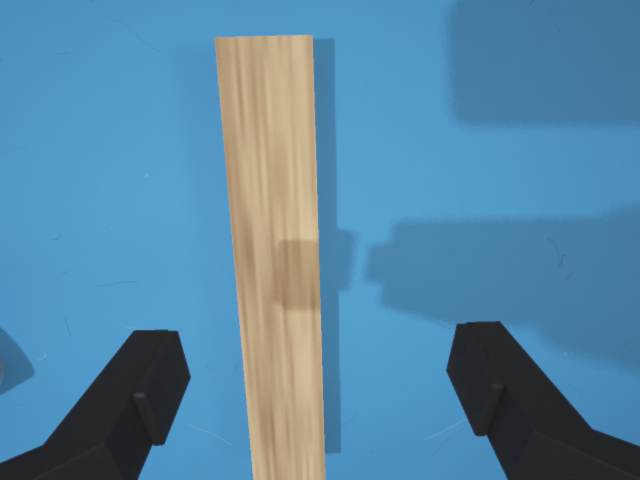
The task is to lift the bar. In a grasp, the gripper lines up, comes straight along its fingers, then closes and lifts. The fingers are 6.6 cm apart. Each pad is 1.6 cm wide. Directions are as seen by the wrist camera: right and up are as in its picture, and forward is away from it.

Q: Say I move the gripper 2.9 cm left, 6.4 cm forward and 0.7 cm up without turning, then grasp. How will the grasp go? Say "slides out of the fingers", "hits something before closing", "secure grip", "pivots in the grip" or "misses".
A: secure grip

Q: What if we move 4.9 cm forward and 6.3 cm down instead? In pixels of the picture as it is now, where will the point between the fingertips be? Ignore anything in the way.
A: [319, 465]

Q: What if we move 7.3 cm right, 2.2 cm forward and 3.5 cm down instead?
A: [548, 437]

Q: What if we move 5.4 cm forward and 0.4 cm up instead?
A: [319, 295]

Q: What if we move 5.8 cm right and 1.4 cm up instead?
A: [550, 295]

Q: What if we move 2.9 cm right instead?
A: [436, 350]

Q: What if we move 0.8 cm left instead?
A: [285, 350]

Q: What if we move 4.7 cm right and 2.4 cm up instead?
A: [508, 255]
